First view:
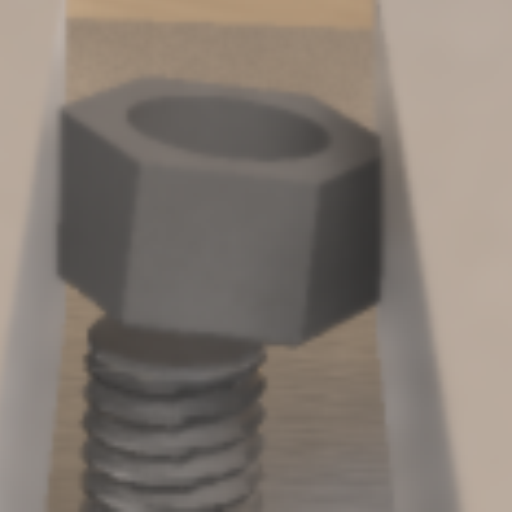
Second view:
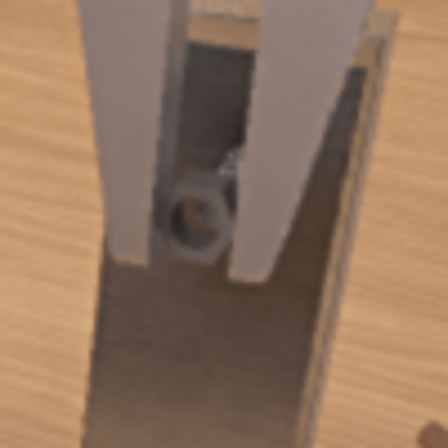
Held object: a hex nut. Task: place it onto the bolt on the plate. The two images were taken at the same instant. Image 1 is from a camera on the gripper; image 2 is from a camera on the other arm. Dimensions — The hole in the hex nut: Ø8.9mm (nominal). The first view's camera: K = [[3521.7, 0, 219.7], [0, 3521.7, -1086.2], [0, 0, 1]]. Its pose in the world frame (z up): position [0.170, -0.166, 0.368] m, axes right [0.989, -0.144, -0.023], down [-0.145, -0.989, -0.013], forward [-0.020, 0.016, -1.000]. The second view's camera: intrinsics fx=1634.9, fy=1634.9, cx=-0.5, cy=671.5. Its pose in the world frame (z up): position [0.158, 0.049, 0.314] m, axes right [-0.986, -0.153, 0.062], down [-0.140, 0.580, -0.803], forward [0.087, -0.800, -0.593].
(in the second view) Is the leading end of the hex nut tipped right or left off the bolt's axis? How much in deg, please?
Right, 5.1°
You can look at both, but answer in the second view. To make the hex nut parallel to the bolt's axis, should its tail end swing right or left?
Right
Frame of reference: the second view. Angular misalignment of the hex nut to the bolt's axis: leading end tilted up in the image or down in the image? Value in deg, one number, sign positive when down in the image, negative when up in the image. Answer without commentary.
-1.9
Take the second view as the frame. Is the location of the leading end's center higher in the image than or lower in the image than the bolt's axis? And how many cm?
Higher, 0.02 cm
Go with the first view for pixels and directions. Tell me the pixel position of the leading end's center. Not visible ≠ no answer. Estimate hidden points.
[210, 287]
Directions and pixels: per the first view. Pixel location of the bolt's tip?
[176, 333]
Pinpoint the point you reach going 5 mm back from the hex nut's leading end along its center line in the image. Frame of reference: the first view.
[224, 169]
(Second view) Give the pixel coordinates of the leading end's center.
[207, 209]
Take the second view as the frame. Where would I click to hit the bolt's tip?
[218, 207]
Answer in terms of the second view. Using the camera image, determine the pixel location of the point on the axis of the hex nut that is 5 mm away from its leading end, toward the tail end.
[198, 220]
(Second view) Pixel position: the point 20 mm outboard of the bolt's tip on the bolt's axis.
[190, 248]
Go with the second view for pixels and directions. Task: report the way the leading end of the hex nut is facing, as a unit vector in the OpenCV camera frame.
[0.40, -0.55, 0.73]
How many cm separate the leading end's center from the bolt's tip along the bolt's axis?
0.20 cm
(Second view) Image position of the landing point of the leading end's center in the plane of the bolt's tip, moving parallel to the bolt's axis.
[210, 205]
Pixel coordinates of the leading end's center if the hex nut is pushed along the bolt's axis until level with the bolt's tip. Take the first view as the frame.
[209, 335]
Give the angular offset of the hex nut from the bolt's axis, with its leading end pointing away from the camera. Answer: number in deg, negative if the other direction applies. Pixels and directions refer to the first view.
-2.1
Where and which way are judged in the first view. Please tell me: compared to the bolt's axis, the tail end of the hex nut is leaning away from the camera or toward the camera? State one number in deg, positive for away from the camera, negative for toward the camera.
2.1
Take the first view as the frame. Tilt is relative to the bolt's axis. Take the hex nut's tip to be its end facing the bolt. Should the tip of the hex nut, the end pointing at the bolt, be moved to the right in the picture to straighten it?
Yes
